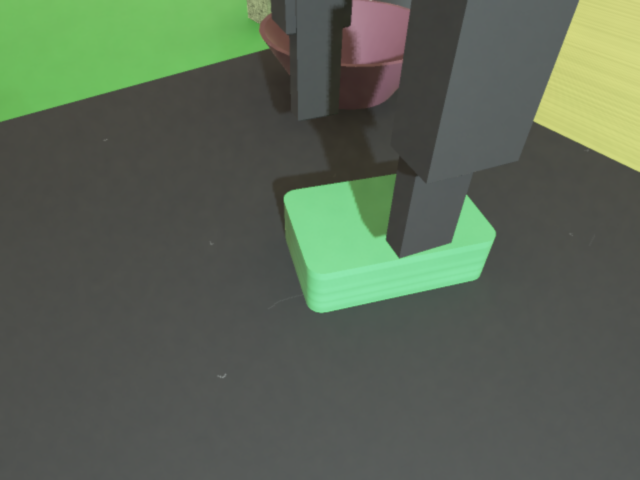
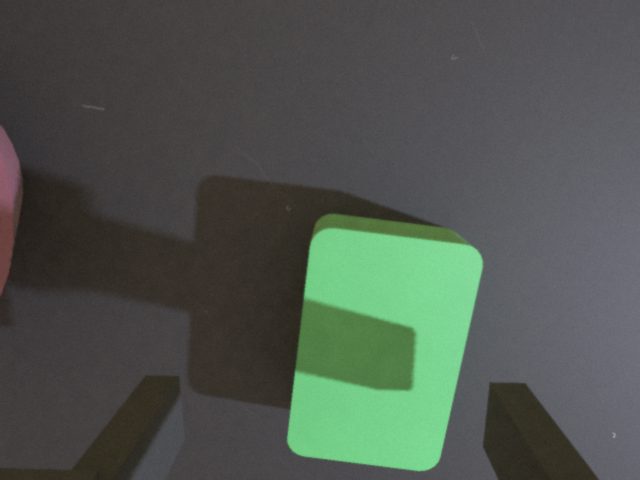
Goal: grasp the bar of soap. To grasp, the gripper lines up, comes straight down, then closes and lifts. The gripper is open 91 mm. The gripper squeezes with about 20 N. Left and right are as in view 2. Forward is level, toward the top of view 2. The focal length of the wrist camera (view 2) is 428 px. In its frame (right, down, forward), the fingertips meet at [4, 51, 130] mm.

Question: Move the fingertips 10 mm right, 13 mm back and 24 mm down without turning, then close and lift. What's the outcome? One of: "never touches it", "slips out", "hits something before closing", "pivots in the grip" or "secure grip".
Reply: secure grip
